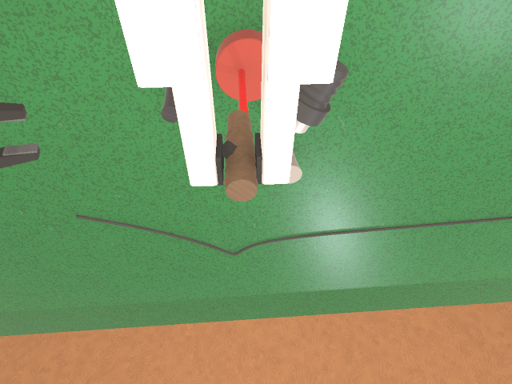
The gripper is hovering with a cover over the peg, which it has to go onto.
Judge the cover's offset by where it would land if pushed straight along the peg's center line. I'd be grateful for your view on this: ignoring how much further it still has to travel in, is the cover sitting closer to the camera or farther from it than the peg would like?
closer

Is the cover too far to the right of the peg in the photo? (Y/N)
N

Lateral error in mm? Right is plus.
-3.1 mm

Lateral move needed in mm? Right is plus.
3.1 mm
